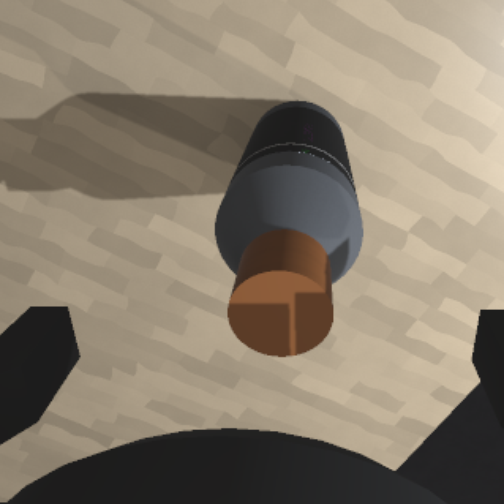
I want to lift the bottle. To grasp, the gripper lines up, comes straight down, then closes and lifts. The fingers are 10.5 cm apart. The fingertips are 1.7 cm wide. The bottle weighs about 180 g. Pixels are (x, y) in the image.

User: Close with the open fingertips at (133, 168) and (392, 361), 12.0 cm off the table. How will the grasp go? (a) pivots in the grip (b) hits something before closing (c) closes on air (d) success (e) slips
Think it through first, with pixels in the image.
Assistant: Way in: clear.
The fingers overlap it by 2.2 cm from their tips.
Width at the pads: 2.7 cm
Once gripped, the pads press on it head-on.
Weight: about 180 g
Center of mass: (293, 189), 0.3 cm horizontally from the middle of where it's gripped
The pads can hold that.
Answer: d
